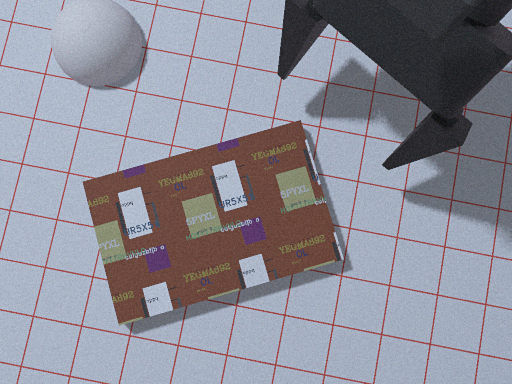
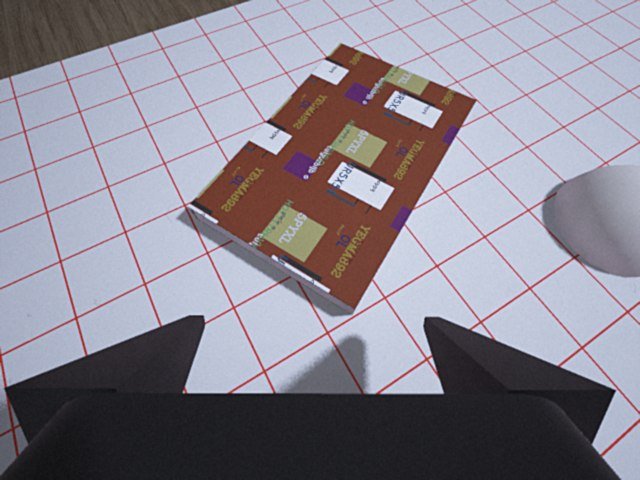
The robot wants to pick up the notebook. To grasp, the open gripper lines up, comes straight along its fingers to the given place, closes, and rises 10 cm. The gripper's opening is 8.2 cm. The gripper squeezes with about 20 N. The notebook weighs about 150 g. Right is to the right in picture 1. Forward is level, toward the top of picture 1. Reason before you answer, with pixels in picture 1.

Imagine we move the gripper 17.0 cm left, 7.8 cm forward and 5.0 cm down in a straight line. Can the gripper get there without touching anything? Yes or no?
Path of the gripper's tip: [333, 121] to [92, 35]
Height above the table: 3.0 cm to -1.9 cm
After 6.4 cm, a finger hits the notebook at [292, 127].
Answer: No
